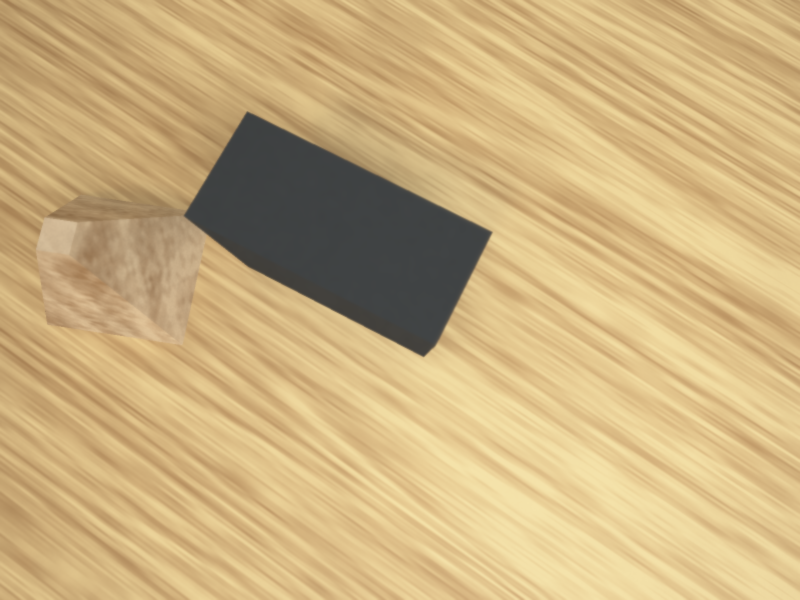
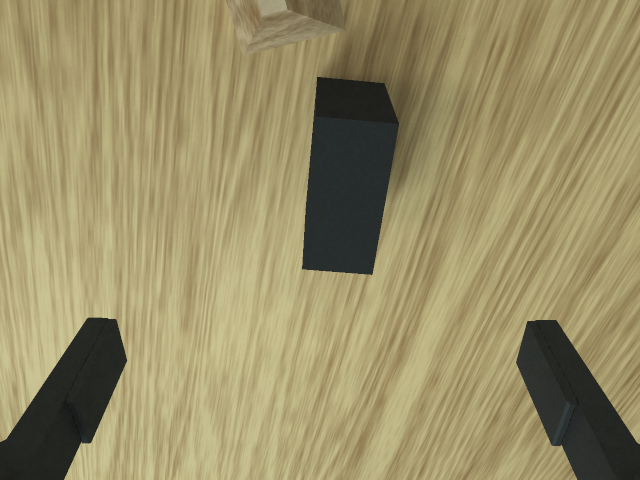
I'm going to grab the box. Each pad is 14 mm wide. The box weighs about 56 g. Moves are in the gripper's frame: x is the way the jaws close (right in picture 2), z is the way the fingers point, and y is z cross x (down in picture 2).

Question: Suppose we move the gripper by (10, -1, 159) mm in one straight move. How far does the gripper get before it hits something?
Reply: All the way

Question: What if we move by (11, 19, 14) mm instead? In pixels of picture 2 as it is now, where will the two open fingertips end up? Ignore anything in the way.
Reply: (189, 354) and (530, 356)

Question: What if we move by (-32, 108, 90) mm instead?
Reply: (159, 377) and (356, 378)
